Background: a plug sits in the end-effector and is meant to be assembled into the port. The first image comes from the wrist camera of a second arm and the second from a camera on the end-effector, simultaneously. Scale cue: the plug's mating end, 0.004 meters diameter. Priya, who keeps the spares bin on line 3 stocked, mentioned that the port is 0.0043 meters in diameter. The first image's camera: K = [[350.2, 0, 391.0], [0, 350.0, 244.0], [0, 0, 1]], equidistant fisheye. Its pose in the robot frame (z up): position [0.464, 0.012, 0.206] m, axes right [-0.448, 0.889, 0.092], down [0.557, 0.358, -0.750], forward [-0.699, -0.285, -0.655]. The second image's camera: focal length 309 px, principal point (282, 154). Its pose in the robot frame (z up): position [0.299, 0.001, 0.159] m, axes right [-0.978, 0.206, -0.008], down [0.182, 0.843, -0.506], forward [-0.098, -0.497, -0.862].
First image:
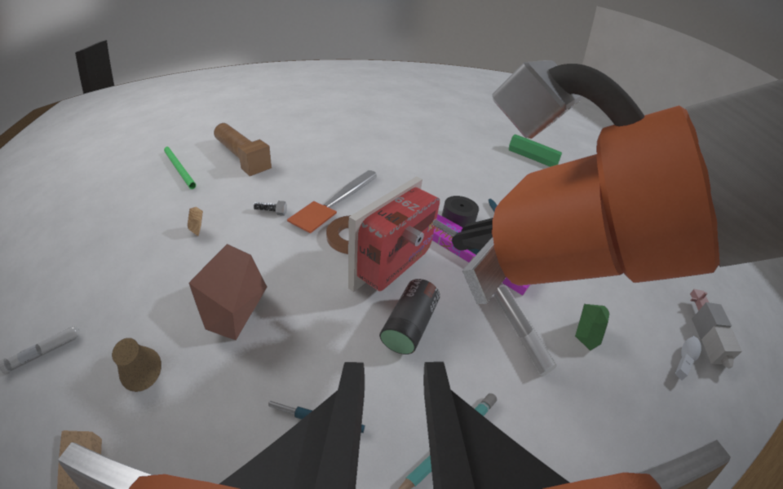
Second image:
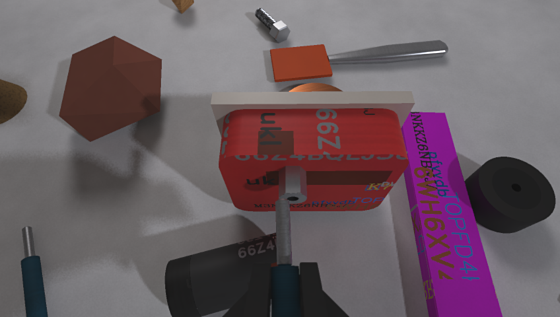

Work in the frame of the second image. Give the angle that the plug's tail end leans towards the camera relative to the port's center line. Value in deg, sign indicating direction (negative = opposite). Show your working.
If it were straight, the plug would be seen about 68° from end-on
It's seen about 74° from end-on
Its tail end leans 74 - 68 = 6° away from the camera, so its tip points towards the camera
Answer: -6
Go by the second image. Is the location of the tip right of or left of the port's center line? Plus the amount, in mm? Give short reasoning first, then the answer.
Tip at (282, 199), port at (292, 198)
Gap along the axis ≈ 9.7 mm
Pushed straight in, it lands at (282, 169)
Its miss has a component of 10.2 px left
Scale that way ≈ 3.01 px/mm
Offset = 10.2 / 3.01 = 3.4 mm
Answer: 3.4 mm left
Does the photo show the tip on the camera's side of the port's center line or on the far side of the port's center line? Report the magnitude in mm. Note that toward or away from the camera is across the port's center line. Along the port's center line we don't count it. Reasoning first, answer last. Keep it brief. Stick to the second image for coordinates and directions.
The second image: tip at (282, 199), port at (292, 198)
The first image: tip at (433, 221), port at (419, 239)
Let g be the gap along the axis, d the offset away from the second image's camera, and s the offset to the right in the second image
s ≈ -3.4 mm
In the second image it looks 0.3 mm out along the axis: 0.93 g + 0.38 d + 0.01 s = 0.3
In the first image it looks -14.1 mm across the axis (down is positive): 0.72 d - 0.69 s = -14.1
Solving: g = 9.7 mm, d = -22.8 mm
Answer: 22.8 mm to the camera's side
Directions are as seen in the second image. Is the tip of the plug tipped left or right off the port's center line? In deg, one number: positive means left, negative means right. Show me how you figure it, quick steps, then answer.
Tip at (282, 199)
20 mm back along its center line: (285, 275)
If it were straight, that would be at (282, 274)
The difference has a component of 2.5 px right
At about 3.92 px/mm, that's 2.5 / 3.92 = 0.6 mm
Its tail end leans asin(0.6 / 20) = 2° that way, so its tip points left
Answer: 2
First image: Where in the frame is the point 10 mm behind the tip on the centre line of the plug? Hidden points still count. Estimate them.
(447, 230)
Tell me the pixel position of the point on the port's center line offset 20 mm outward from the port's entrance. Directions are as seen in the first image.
(443, 253)
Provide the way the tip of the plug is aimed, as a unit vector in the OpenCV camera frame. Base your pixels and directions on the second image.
[-0.04, -0.91, 0.42]
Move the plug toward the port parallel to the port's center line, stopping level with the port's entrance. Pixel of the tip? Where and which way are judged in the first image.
(421, 215)
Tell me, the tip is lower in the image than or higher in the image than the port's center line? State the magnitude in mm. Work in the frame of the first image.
14.7 mm higher
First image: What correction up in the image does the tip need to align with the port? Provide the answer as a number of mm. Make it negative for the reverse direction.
-14.7
